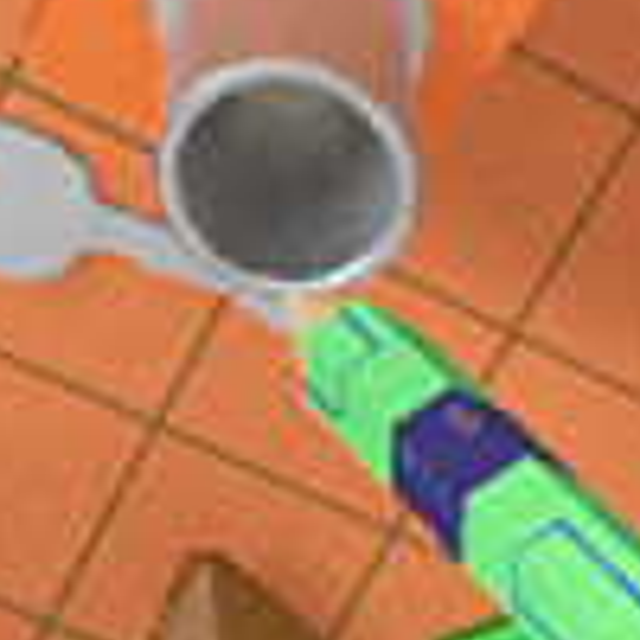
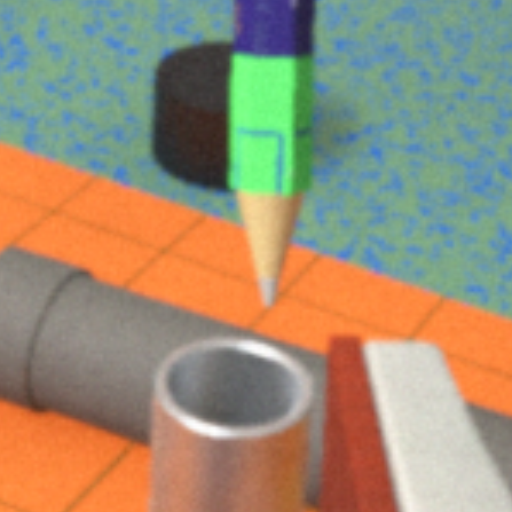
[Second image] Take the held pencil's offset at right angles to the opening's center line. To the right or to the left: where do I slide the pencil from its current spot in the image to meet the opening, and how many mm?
To the left, 3.8 mm
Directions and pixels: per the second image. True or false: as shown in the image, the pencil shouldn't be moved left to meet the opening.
False
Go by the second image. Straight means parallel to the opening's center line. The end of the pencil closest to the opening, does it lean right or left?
It leans right.
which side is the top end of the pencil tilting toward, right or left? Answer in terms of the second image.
left
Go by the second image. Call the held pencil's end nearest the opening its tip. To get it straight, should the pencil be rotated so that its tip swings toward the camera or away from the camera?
Away from the camera
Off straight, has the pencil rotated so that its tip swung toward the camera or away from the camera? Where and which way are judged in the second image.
Toward the camera
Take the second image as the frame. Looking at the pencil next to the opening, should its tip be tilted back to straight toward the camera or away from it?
Its tip should be tilted back away from the camera.
